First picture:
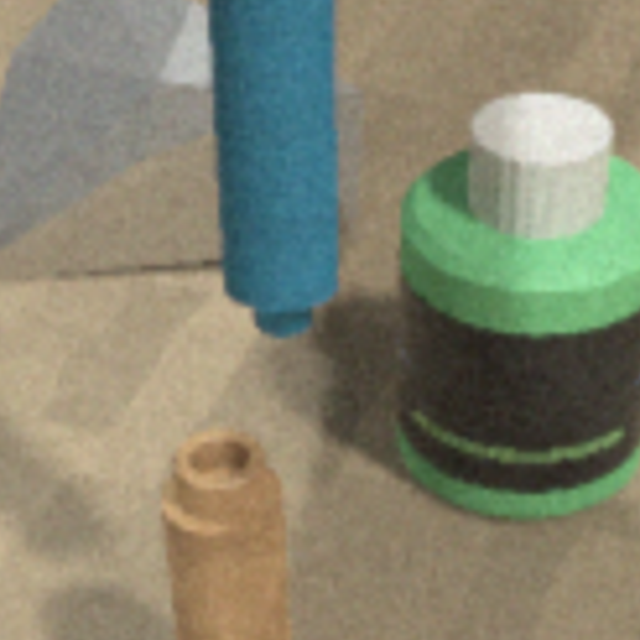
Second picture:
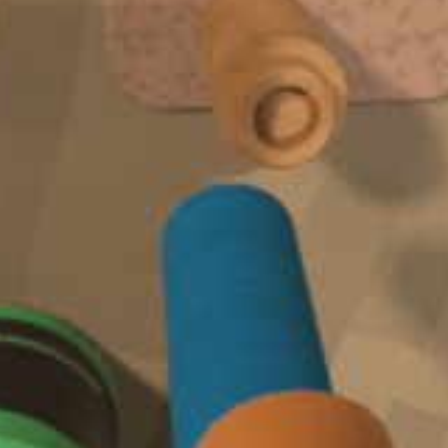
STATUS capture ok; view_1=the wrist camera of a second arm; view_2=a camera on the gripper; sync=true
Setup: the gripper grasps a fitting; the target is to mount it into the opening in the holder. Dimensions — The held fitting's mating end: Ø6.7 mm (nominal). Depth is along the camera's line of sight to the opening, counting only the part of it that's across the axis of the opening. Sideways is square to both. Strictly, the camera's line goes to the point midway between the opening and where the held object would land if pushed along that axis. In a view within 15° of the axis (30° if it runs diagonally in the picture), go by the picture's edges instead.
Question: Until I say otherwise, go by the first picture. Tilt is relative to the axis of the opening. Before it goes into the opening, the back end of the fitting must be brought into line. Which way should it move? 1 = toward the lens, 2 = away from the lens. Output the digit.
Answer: 1
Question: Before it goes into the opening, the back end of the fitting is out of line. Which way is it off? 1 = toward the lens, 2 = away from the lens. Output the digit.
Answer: 2
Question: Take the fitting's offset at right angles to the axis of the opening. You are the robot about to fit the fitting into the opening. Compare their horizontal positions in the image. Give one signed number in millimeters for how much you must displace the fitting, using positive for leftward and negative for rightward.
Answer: +9 mm
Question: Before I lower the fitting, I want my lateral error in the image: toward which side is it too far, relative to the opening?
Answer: The right.
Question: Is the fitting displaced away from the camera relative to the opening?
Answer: Yes
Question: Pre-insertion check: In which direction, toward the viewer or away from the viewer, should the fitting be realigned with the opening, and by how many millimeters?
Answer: Toward the viewer, 5 mm
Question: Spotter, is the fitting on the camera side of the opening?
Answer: No
